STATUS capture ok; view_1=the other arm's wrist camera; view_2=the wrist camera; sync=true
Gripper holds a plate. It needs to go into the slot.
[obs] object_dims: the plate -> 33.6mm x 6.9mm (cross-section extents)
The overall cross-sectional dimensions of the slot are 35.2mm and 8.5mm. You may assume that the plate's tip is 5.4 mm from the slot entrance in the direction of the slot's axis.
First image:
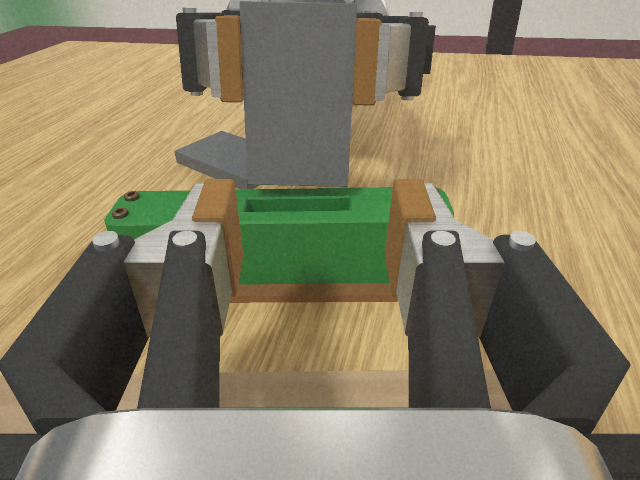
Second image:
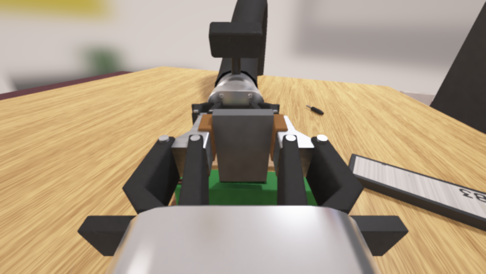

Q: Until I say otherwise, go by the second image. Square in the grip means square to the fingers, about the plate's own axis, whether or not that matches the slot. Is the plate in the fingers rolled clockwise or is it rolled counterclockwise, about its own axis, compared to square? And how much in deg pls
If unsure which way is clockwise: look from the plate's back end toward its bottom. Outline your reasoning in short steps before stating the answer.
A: Across its bottom, its midline runs from (220, 177) to (265, 177)
Square in the fingers, that would run from (220, 177) to (265, 177)
So it's rolled about 0°
=> 0 deg
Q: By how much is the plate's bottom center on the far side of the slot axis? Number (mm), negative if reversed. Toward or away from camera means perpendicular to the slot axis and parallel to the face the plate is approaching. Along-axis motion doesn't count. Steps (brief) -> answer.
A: The second image: bottom at (242, 177), slot at (242, 179)
The first image: bottom at (298, 182), slot at (297, 203)
Let g be the gap along the axis, d the offset away from the second image's camera, and s the offset to the right in the second image
s ≈ 0.0 mm
In the second image it looks 0.8 mm out along the axis: 0.76 g + 0.65 d = 0.8
In the first image it looks 7.2 mm out along the axis: 0.86 g - 0.51 d + 0.07 s = 7.2
Solving: g = 5.4 mm, d = -5.1 mm
=> -5.1
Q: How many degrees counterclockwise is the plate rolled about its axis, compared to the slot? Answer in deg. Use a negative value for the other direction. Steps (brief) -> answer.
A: Across its bottom, its midline runs from (220, 177) to (265, 177)
Matched to the slot, that would run from (220, 177) to (265, 177)
So it's rolled about 0°
=> 0
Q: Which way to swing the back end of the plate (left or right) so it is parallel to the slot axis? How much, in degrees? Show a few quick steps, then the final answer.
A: Bottom at (242, 177)
50 mm back along its center line: (242, 120)
If it were straight, that would be at (246, 113)
The difference has a component of 3.2 px left
At about 1.69 px/mm, that's 3.2 / 1.69 = 1.9 mm
Its back end leans asin(1.9 / 50) = 2° that way, so its bottom points right
=> 2 deg right
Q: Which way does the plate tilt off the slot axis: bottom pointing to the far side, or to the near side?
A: far side
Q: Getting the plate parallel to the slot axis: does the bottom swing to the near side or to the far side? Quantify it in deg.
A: 10 deg to the near side
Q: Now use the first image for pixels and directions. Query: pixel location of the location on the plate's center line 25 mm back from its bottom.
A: (298, 107)
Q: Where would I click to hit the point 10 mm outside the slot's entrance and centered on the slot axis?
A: (296, 177)
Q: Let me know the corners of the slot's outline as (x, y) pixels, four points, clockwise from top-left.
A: (247, 198), (349, 196), (350, 209), (244, 211)
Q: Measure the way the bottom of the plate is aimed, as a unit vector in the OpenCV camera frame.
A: [-0.02, 0.90, 0.43]
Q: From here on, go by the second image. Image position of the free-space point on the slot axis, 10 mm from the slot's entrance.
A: (243, 168)
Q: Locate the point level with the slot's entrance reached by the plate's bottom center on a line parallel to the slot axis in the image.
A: (242, 183)
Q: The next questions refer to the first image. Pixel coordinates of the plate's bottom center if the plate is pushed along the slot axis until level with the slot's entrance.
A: (299, 196)
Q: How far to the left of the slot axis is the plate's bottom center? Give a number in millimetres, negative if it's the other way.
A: -0.6
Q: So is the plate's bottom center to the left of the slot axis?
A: no
